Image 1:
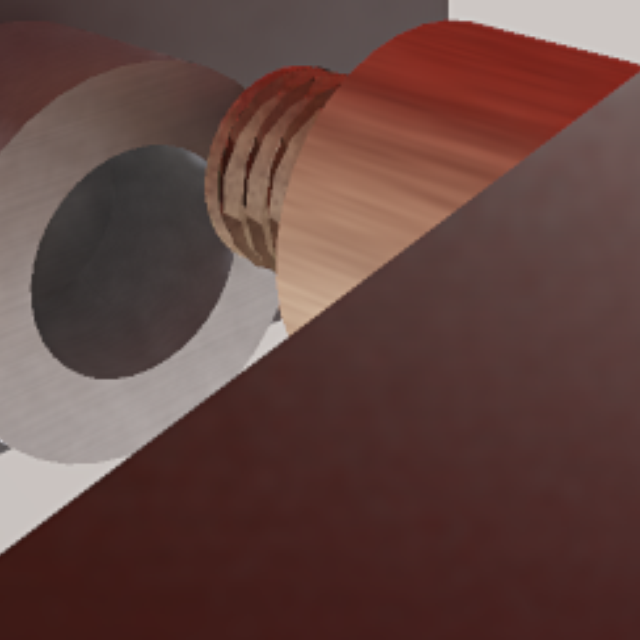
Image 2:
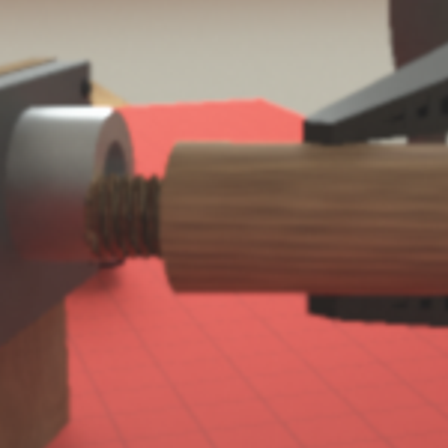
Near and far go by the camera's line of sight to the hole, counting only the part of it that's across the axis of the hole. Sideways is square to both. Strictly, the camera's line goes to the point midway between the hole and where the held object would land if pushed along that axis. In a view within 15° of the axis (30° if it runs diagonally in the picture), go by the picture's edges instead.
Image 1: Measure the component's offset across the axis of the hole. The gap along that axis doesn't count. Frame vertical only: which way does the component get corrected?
Toward the bottom
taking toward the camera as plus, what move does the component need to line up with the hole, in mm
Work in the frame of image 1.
+8.8 mm
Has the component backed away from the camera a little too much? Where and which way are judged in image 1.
Yes
